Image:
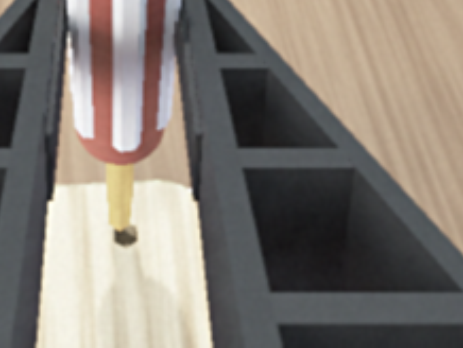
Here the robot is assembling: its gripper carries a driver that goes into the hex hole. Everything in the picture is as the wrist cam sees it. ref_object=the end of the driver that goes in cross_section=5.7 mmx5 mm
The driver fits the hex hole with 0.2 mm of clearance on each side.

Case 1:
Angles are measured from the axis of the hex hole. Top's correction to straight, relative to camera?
4° toward the camera.
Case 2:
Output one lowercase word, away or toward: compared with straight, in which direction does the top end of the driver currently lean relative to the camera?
away
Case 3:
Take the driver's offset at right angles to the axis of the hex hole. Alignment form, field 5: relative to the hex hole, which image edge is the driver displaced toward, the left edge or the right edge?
Left edge
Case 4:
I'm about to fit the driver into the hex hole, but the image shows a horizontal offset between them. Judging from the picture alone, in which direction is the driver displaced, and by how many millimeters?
Left, 1.4 mm.
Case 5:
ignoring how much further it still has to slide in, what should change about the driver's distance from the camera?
make it closer
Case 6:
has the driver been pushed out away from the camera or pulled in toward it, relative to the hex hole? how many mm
pushed out away from the camera, 1.8 mm
